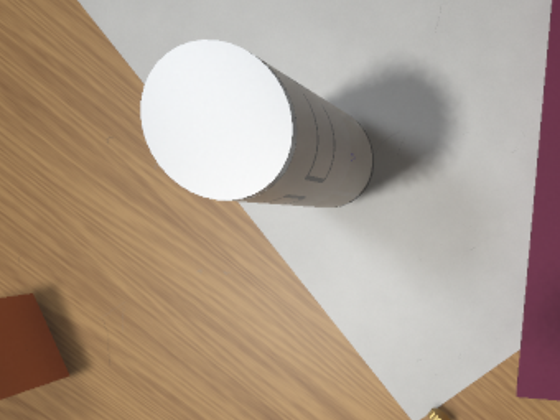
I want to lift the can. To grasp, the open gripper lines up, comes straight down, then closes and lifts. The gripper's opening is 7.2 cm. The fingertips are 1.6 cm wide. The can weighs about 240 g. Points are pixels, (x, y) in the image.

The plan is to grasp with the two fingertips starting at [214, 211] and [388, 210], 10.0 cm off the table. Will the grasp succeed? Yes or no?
No
